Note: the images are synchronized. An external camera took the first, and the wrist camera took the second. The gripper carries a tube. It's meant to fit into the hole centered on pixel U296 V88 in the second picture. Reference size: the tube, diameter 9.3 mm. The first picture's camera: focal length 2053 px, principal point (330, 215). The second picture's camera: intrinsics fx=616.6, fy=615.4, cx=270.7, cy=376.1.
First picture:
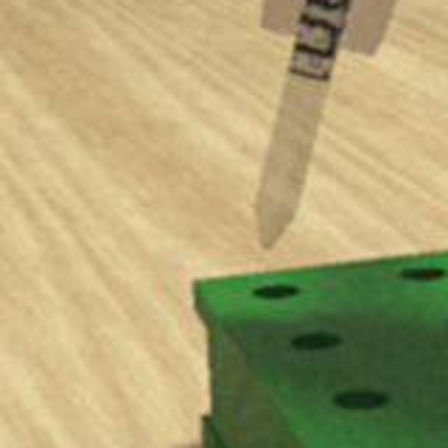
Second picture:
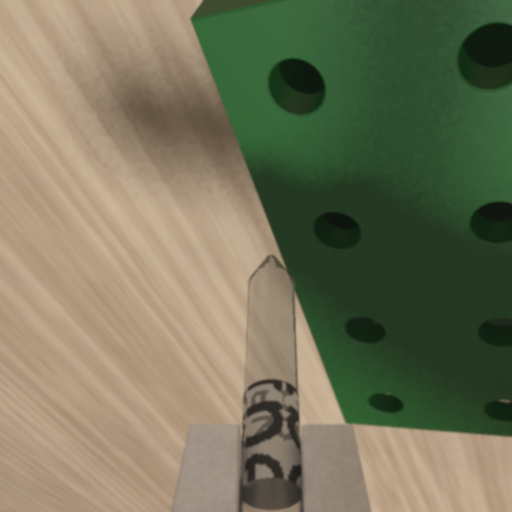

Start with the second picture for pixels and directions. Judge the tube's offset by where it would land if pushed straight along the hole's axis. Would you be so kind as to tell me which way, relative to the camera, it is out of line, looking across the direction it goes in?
Away from the camera

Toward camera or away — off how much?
26 mm away from the camera.

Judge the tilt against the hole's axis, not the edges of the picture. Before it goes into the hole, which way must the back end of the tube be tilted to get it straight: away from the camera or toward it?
The back end must be tilted 13° away from the camera.

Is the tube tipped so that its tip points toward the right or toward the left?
Its tip points toward the left.
